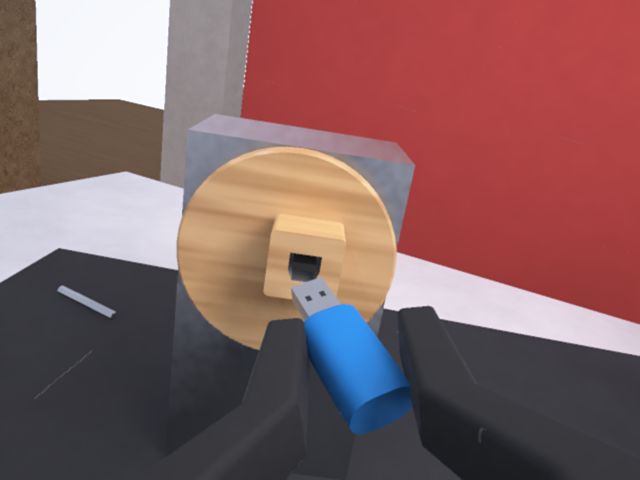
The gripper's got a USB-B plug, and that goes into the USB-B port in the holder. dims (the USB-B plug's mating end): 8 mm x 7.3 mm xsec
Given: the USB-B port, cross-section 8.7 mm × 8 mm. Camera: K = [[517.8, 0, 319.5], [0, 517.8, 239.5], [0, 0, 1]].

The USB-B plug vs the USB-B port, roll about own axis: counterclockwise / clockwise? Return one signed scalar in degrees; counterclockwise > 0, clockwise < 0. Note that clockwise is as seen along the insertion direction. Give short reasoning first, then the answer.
Across its tip, its midline runs from (291, 297) to (321, 287)
Matched to the USB-B port, that would run from (291, 294) to (321, 291)
So it's rolled about 15° counterclockwise
Answer: 15

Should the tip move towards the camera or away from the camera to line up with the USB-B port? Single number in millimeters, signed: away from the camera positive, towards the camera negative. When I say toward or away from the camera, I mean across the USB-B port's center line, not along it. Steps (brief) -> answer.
Tip at (306, 292), USB-B port at (304, 268)
Gap along the axis ≈ 15.0 mm
Pushed straight in, it lands at (308, 268)
Its miss has a component of 0.0 px away from the camera
Scale that way ≈ 3.4 px/mm
Offset = 0.0 / 3.4 = 0.0 mm
Answer: 0.0

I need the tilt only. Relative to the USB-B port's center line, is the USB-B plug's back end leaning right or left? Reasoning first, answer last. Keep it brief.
Tip at (306, 292)
30 mm back along its center line: (365, 383)
If it were straight, that would be at (302, 361)
The difference has a component of 66.2 px right
At about 5.12 px/mm, that's 66.2 / 5.12 = 12.9 mm
Its back end leans asin(12.9 / 30) = 25° that way, so its tip points left
Answer: right

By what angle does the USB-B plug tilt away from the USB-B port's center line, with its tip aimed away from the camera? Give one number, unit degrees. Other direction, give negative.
-14

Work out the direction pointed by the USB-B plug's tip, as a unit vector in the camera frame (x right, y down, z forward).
[-0.41, -0.53, 0.74]

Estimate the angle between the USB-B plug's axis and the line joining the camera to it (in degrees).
46

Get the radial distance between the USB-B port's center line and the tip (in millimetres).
1.2

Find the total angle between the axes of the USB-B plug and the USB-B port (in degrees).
29
